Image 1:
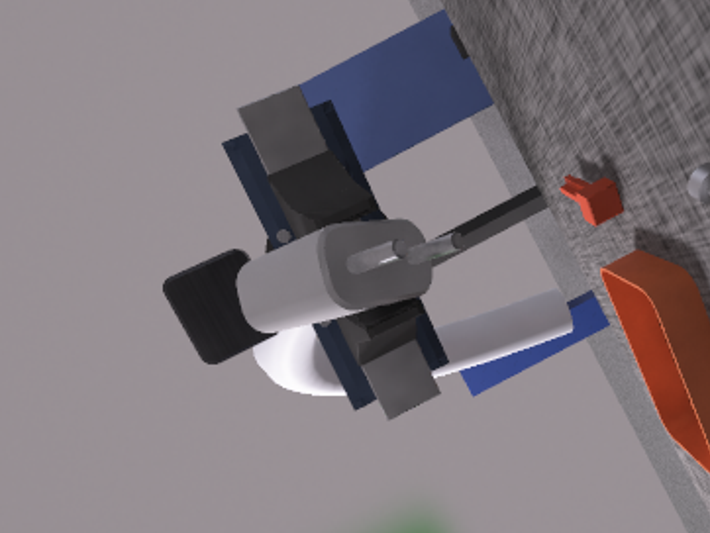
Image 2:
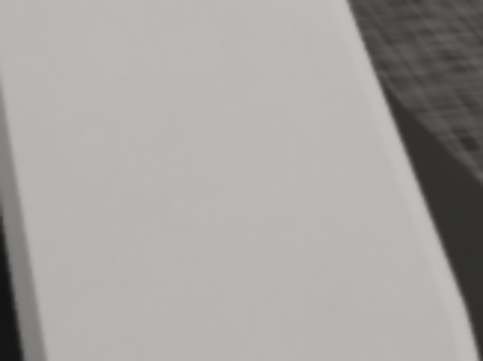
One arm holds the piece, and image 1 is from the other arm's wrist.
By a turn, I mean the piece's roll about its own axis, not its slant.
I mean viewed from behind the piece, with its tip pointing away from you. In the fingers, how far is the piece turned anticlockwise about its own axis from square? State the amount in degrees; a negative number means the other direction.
14.9

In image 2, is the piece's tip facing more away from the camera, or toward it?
away
